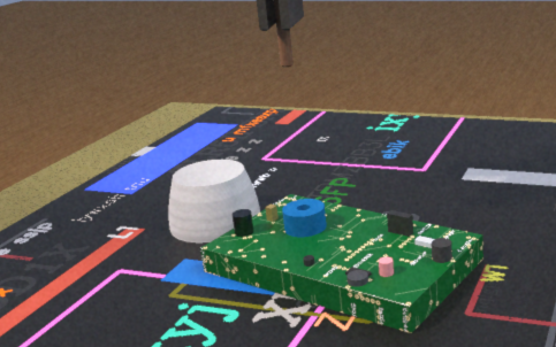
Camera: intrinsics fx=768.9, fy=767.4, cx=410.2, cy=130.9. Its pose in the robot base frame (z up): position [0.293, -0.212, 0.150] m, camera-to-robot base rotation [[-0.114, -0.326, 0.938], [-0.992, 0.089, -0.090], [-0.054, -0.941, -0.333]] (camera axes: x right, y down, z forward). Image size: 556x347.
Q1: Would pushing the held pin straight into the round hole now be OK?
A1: Yes. It's lined up and straight, so slide it straight in.

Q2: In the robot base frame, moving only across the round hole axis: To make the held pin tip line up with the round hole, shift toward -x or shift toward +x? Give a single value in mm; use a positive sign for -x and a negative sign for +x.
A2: 0

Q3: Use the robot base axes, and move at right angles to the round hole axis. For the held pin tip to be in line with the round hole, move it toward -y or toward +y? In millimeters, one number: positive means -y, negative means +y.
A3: 0

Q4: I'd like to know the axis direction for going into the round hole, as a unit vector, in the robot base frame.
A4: [0.00, 0.00, -1.00]

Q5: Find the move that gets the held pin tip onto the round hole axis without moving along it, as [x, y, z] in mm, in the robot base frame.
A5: [0.1, -0.2, 0.0]

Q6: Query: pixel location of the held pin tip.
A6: (287, 66)

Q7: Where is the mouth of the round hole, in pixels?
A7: (303, 207)

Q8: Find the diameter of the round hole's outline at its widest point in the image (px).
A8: 14 px

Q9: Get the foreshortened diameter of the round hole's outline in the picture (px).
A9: 6 px

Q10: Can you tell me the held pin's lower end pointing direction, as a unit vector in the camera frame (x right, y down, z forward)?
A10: [0.05, 0.94, 0.33]

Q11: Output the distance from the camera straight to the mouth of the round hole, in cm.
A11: 31.5 cm

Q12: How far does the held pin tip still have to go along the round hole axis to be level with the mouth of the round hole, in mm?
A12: 59 mm

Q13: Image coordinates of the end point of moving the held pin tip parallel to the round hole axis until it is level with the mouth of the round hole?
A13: (302, 207)
